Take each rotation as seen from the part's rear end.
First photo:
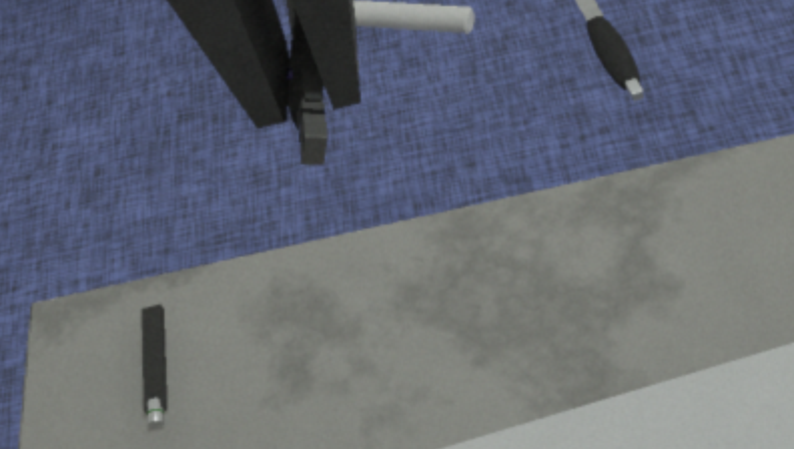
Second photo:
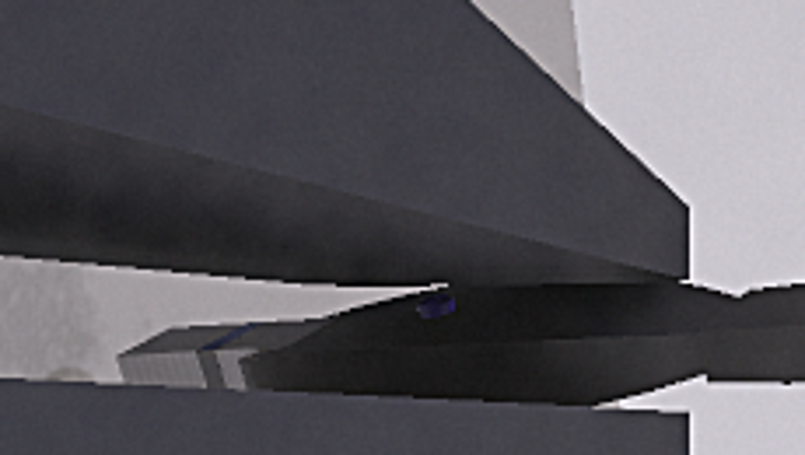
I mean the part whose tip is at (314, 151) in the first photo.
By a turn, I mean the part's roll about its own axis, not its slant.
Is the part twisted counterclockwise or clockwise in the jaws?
Counterclockwise
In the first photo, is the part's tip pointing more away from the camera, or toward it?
Toward
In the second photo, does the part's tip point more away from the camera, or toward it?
Away
